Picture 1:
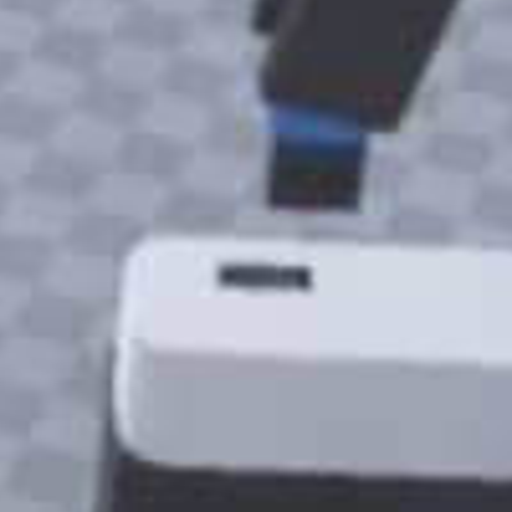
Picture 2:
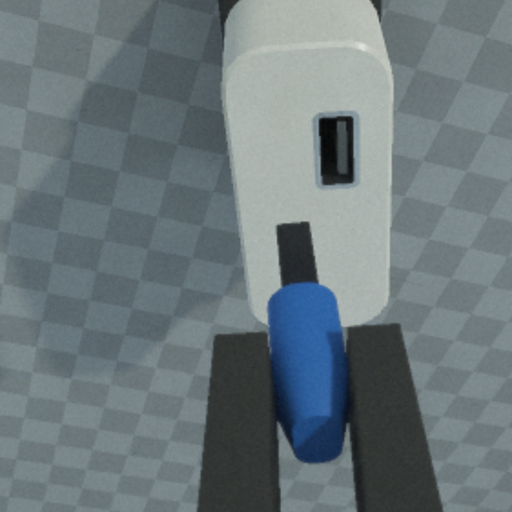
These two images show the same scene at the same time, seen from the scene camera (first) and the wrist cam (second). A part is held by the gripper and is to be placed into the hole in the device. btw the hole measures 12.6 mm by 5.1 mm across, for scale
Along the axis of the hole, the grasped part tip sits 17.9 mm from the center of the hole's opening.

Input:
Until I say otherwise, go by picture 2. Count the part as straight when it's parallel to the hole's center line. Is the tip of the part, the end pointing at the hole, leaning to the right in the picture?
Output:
No
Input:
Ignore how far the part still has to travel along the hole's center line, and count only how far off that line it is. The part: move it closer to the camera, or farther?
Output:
Closer
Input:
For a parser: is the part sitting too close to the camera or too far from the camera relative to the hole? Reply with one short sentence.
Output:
It is too far from the camera.
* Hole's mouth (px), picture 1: (264, 277)
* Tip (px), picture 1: (311, 203)
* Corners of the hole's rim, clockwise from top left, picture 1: (216, 262), (311, 266), (313, 291), (217, 287)
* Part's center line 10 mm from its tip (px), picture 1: (319, 137)
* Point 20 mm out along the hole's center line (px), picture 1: (279, 153)
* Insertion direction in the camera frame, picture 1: [-0.08, 0.87, 0.49]
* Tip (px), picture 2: (294, 254)
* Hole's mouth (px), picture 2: (336, 151)
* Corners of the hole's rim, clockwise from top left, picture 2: (318, 117), (353, 115), (354, 183), (321, 185)
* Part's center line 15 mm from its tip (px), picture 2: (305, 338)
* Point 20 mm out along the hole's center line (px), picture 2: (348, 240)
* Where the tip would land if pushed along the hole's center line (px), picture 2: (290, 175)
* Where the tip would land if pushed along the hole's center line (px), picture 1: (297, 313)
